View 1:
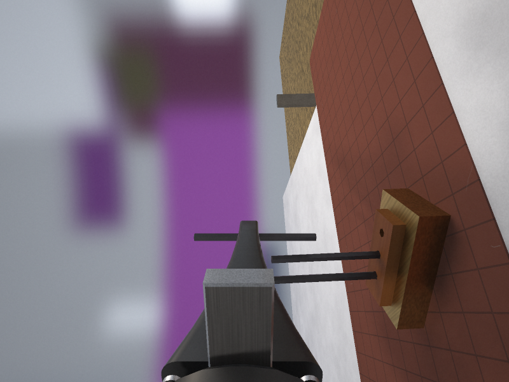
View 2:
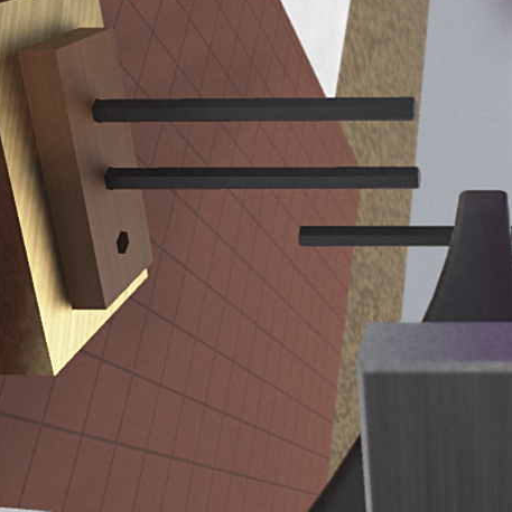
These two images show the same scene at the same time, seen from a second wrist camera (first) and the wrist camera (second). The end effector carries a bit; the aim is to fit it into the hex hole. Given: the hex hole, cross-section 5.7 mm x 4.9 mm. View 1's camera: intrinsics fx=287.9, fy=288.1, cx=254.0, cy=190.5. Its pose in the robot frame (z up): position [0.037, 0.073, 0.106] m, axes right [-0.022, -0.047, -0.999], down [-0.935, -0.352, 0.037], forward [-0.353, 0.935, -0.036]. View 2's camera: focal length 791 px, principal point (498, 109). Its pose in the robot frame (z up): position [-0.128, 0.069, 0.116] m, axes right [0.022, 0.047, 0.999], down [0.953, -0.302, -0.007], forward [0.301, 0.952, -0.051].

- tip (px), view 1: (315, 237)
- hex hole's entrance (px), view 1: (381, 232)
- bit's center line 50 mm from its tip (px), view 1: (232, 237)
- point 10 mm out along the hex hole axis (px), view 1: (365, 233)
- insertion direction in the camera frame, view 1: [1.00, -0.04, 0.04]
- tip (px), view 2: (300, 235)
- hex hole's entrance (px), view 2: (122, 242)
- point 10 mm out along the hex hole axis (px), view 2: (167, 242)
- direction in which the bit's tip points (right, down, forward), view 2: [-1.00, 0.00, 0.00]
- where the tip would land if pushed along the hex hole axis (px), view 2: (123, 235)
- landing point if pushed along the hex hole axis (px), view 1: (380, 234)

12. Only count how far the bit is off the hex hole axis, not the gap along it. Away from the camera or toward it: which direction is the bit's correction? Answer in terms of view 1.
Toward the camera.

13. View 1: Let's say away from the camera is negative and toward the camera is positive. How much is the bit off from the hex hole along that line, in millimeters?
-1 mm

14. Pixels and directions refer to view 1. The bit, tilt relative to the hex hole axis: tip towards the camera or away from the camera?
towards

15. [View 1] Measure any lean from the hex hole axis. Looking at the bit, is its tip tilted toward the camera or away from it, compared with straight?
toward

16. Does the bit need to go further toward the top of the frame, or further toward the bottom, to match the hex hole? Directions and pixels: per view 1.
Further toward the top

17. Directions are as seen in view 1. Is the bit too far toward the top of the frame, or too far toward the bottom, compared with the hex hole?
Too far toward the bottom

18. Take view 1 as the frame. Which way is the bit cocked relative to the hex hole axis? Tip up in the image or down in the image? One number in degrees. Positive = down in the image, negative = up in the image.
+2

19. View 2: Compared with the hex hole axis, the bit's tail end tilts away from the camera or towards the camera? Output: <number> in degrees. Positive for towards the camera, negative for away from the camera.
-3

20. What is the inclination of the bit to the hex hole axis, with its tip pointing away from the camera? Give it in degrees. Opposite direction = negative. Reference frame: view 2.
-3
